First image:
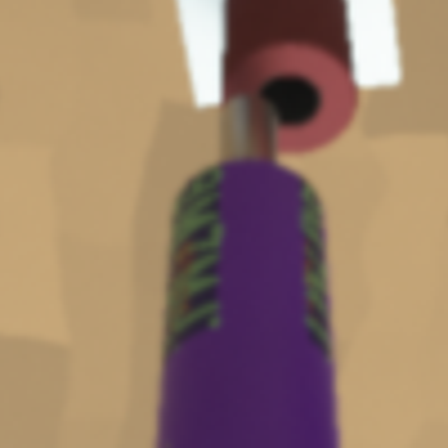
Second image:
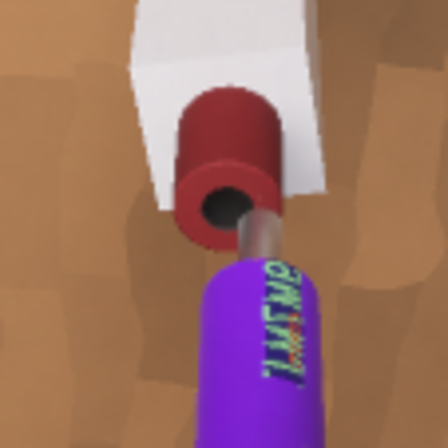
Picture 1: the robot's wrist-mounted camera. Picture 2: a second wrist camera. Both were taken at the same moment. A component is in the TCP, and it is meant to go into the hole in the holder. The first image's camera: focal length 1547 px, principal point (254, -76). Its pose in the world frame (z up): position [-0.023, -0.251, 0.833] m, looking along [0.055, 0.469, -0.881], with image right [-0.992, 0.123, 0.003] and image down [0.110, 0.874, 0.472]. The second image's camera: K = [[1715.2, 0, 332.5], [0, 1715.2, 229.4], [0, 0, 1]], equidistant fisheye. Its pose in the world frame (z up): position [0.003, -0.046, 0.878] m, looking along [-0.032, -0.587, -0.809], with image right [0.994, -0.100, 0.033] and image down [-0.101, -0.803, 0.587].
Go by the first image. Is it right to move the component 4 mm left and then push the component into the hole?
Not yet. That move goes the wrong way. Shift the component 4 mm right. Then guide it straight in.
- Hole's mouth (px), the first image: (289, 101)
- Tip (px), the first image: (248, 117)
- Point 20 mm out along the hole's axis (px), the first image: (294, 233)
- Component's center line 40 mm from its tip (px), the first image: (247, 436)
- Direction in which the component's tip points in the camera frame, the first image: [0.00, -0.47, 0.88]
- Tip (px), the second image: (260, 225)
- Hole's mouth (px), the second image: (227, 209)
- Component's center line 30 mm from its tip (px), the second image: (260, 391)
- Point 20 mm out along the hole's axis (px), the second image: (224, 312)
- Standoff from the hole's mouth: 3 mm
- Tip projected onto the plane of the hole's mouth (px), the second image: (260, 210)
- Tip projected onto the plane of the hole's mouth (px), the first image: (248, 98)
